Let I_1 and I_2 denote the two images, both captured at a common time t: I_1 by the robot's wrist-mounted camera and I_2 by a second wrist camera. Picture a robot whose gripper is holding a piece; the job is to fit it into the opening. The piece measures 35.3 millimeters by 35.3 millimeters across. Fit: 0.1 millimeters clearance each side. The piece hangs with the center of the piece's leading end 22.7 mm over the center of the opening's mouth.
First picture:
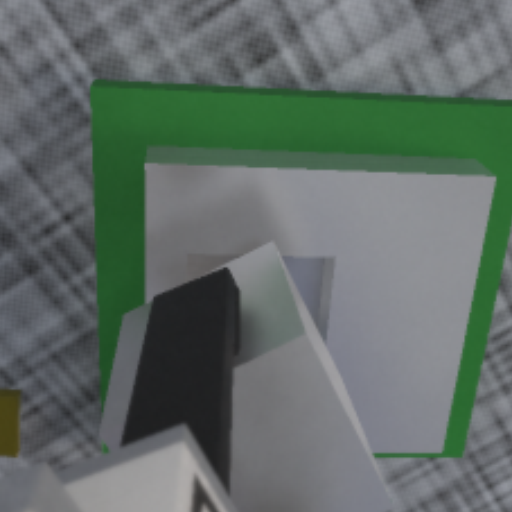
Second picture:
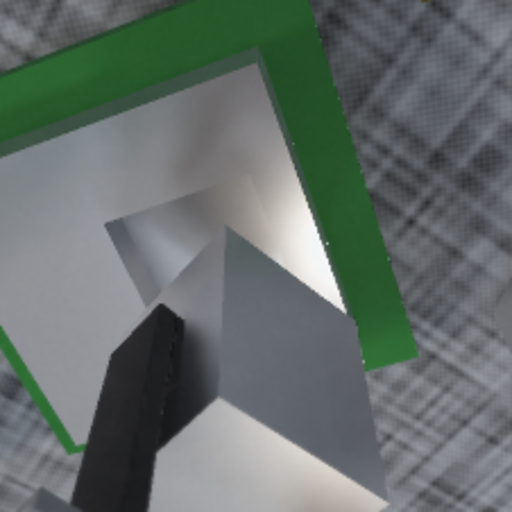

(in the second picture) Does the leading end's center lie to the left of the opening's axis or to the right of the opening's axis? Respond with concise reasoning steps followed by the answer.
Leading end at (237, 328), opening at (204, 266)
Gap along the axis ≈ 22.7 mm
Pushed straight in, it lands at (241, 277)
Its miss has a component of 37.8 px to the right
Scale that way ≈ 4.25 px/mm
Offset = 37.8 / 4.25 = 8.9 mm
Final answer: Right
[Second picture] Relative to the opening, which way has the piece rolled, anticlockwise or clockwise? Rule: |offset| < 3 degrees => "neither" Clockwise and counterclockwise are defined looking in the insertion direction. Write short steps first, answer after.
Across its leading end, its midline runs from (170, 282) to (298, 369)
Matched to the opening, that would run from (205, 261) to (265, 387)
So it's rolled about 29° anticlockwise
Final answer: Anticlockwise
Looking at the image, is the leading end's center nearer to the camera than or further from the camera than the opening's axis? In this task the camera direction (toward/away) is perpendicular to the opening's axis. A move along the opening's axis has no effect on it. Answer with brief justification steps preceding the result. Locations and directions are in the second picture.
The second picture: leading end at (237, 328), opening at (204, 266)
The first picture: leading end at (235, 346), opening at (257, 322)
Let g be the gap along the axis, d the offset away from the second picture's camera, and s the offset to the right in the second picture
s ≈ 8.9 mm
In the second picture it looks 11.7 mm out along the axis: 0.47 g + 0.88 d - 0.05 s = 11.7
In the first picture it looks 4.2 mm out along the axis: 0.46 g - 0.68 d - 0.57 s = 4.2
Solving: g = 22.7 mm, d = 1.7 mm
Final answer: Further
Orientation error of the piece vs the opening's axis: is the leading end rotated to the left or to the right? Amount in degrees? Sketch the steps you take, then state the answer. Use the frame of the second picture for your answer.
Leading end at (237, 328)
30 mm back along its center line: (235, 426)
If it were straight, that would be at (229, 415)
The difference has a component of 7.4 px to the right
At about 5.52 px/mm, that's 7.4 / 5.52 = 1.3 mm
Its back end leans asin(1.3 / 30) = 2° that way, so its leading end points to the left
Final answer: Left, 2 degrees
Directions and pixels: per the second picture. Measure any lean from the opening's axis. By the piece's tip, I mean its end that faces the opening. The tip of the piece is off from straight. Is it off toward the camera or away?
toward
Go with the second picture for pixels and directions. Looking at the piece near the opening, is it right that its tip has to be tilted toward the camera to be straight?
No
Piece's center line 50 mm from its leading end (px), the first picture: (252, 471)
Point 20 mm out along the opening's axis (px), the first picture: (264, 363)
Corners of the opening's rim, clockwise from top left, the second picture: (103, 223), (249, 173), (301, 306), (165, 347)
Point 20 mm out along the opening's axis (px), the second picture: (197, 309)
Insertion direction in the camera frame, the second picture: [0.02, -0.53, 0.85]
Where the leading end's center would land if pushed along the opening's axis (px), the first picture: (230, 301)
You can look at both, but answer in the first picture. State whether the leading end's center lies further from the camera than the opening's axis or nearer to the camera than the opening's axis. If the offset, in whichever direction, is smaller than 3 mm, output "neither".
Nearer
